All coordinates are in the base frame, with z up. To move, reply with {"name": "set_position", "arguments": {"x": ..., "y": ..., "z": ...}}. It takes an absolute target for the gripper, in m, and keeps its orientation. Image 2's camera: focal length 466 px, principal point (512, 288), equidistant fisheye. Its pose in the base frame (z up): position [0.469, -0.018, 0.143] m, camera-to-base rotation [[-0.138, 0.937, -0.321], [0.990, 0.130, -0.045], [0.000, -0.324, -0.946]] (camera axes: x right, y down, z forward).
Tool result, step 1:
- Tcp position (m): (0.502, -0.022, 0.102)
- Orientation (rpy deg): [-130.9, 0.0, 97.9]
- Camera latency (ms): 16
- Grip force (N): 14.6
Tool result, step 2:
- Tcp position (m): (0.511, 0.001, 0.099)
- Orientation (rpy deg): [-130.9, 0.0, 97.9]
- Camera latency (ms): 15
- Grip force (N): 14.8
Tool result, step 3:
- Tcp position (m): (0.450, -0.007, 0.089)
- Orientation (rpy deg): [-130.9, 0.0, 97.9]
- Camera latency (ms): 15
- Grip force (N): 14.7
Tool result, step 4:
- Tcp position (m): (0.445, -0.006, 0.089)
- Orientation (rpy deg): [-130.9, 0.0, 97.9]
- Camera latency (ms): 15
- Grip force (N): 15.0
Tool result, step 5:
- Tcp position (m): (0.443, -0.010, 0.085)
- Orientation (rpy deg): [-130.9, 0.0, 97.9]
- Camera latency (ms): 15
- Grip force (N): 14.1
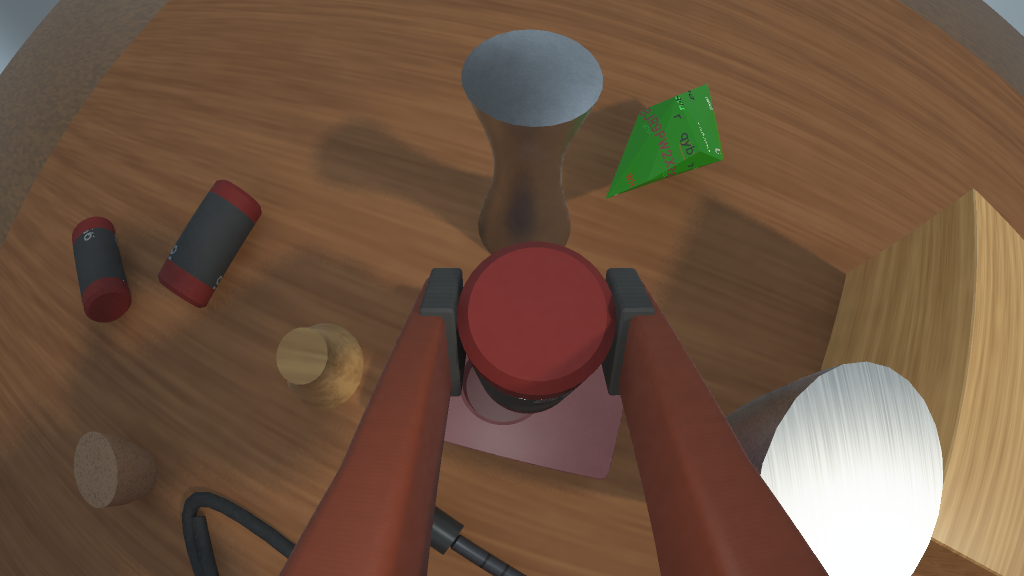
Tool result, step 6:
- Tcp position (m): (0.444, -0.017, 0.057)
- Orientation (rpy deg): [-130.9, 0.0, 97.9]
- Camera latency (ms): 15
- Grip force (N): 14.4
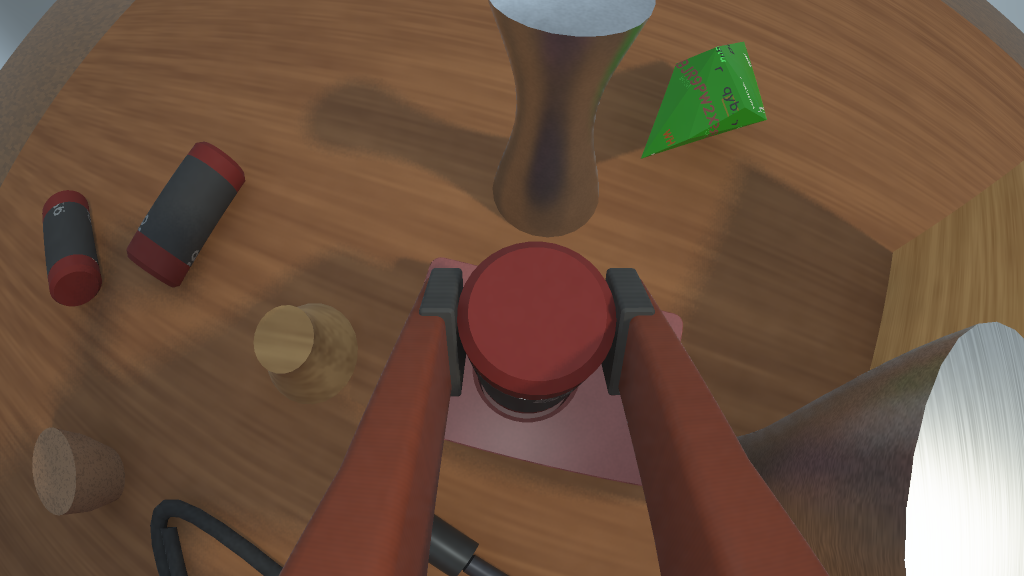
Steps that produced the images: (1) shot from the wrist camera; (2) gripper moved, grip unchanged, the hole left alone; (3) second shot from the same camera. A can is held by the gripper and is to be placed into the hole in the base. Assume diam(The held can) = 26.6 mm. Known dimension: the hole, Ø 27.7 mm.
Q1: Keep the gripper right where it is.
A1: {"name": "set_position", "arguments": {"x": 0.444, "y": -0.017, "z": 0.057}}
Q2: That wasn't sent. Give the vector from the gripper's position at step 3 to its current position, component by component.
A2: (-0.006, -0.010, -0.032)
